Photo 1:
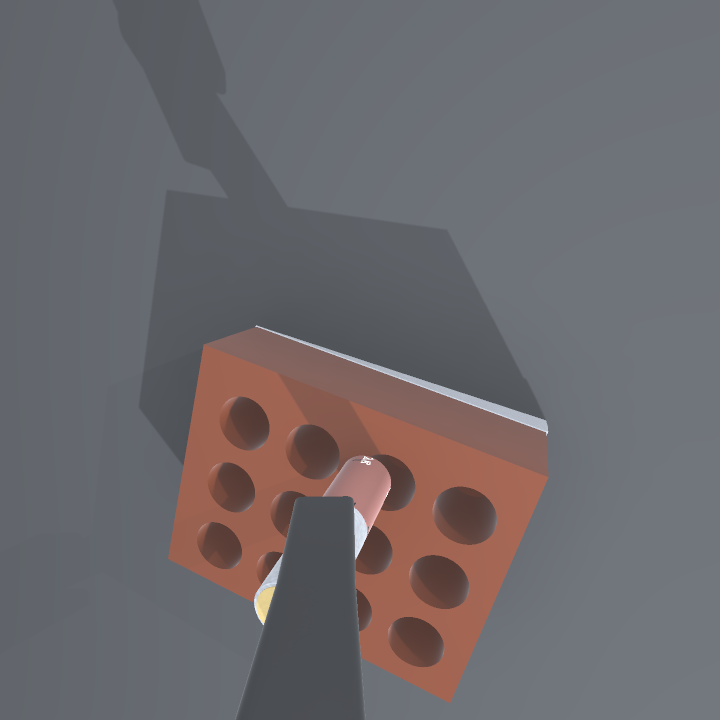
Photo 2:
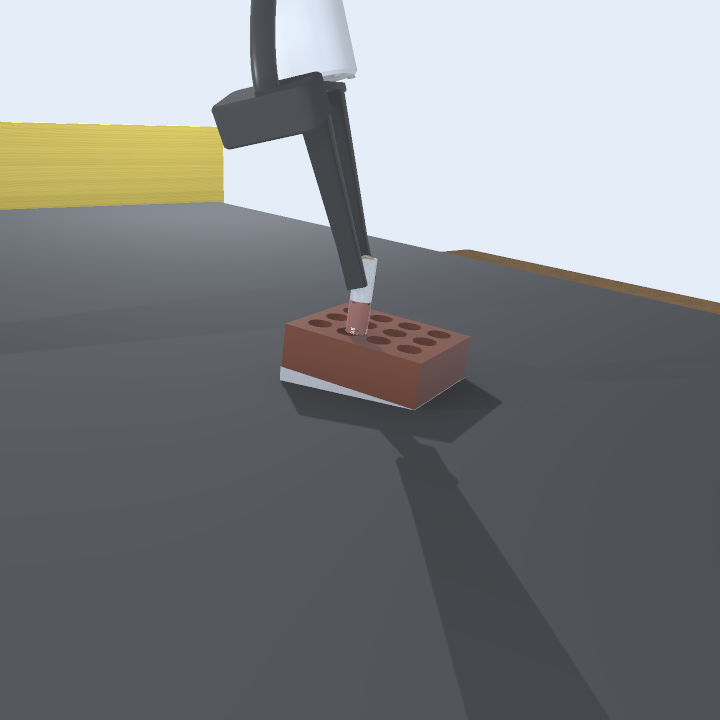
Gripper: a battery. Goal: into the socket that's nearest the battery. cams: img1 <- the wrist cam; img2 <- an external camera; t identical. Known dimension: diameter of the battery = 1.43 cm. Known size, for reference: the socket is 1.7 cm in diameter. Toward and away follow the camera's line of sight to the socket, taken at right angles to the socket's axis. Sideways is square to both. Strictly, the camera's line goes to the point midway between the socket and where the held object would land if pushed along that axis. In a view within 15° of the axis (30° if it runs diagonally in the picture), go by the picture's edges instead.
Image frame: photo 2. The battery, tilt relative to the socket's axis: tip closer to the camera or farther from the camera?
Closer
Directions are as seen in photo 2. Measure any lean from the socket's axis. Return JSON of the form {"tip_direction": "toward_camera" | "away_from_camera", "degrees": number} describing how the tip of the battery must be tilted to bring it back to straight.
{"tip_direction": "away_from_camera", "degrees": 5}
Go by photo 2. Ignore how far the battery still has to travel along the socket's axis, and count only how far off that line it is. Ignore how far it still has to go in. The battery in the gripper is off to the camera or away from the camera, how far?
To the camera, 2.2 mm.
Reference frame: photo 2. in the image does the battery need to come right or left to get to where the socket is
left
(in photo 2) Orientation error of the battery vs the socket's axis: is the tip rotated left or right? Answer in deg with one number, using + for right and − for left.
-1
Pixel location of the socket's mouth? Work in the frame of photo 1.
x=385, y=483
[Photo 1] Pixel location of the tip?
x=366, y=477
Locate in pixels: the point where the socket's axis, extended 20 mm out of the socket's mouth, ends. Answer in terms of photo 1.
x=362, y=520
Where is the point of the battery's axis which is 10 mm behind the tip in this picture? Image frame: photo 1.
x=354, y=497
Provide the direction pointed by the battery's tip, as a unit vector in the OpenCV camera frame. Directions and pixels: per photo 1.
[0.32, -0.32, 0.89]
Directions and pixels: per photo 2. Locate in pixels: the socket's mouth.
x=348, y=331
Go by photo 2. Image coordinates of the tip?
x=356, y=332
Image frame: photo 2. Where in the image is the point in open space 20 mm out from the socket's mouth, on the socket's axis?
x=352, y=302
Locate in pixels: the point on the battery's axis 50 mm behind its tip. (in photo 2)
x=366, y=257
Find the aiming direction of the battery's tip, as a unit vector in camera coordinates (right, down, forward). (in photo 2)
[-0.14, 0.96, 0.25]
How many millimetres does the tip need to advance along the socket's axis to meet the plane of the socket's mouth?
0.7 mm
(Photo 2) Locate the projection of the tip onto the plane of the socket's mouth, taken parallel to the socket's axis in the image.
x=356, y=333
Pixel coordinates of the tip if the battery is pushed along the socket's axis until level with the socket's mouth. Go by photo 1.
x=367, y=476
